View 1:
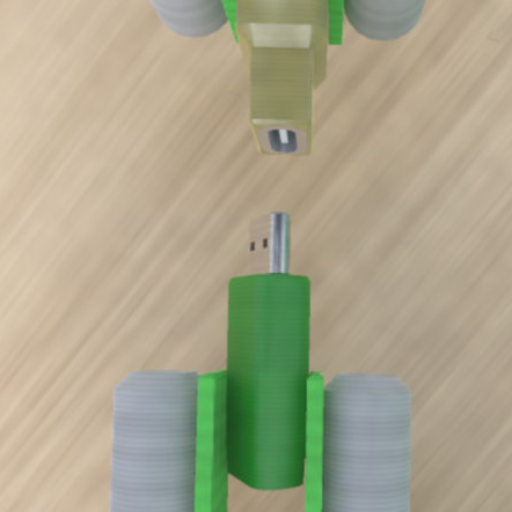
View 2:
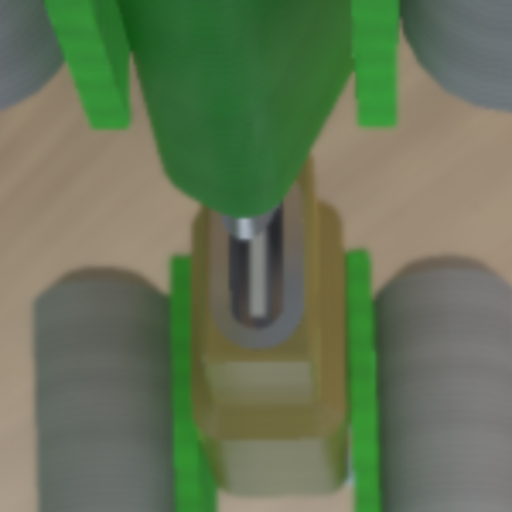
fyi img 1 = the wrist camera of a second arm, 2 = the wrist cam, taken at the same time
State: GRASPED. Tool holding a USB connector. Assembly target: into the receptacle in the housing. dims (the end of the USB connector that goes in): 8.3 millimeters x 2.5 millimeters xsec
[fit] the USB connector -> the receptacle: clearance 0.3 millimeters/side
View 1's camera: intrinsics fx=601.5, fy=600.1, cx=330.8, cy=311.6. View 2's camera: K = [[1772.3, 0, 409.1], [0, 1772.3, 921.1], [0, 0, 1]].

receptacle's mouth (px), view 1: [283, 141]
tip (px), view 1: [269, 217]
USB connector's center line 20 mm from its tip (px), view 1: [266, 389]
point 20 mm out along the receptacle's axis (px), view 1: [279, 315]
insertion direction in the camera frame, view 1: [0.02, -1.00, 0.01]
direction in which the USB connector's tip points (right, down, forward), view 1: [0.02, -1.00, 0.01]
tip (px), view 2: [271, 170]
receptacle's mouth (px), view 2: [256, 253]
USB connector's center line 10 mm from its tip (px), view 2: [257, 70]
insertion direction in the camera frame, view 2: [-0.01, 0.05, 1.00]
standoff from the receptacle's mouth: 8.7 mm
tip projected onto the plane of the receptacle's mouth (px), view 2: [281, 241]
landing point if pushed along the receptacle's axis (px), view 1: [270, 142]
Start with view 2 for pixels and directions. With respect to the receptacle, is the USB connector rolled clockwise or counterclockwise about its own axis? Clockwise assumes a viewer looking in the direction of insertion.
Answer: clockwise
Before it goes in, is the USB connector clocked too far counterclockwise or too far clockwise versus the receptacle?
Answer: clockwise
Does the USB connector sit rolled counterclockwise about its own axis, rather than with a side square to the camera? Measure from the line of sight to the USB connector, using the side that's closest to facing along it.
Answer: no
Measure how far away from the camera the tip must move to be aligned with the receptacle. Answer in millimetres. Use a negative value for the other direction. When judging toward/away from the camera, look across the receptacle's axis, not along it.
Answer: -0.5
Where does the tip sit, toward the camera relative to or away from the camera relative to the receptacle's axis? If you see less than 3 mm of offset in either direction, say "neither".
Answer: neither
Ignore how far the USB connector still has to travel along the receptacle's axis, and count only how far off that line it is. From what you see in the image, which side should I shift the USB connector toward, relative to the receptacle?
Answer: The left
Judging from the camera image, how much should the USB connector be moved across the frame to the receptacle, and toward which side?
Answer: 1.5 mm toward the left
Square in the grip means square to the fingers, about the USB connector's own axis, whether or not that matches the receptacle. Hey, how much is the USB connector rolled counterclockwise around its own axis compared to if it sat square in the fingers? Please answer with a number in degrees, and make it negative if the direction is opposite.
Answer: -28.3
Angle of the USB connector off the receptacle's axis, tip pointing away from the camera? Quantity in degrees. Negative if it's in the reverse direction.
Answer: 0.0
